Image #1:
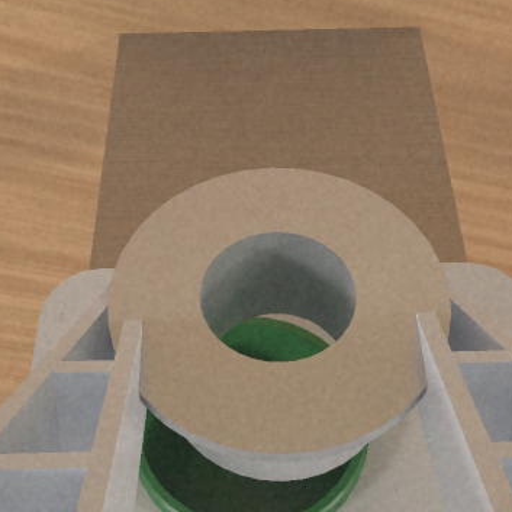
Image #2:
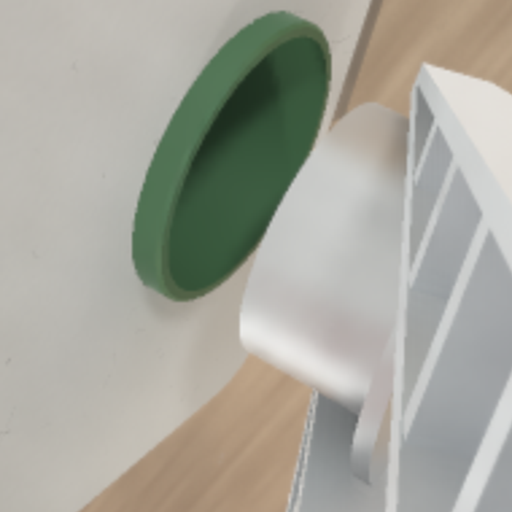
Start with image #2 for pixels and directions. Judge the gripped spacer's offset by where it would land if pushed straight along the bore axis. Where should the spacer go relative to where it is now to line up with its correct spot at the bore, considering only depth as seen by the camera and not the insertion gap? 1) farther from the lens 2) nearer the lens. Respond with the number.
2
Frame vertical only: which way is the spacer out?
Toward the bottom
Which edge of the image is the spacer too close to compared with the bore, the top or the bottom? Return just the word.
bottom
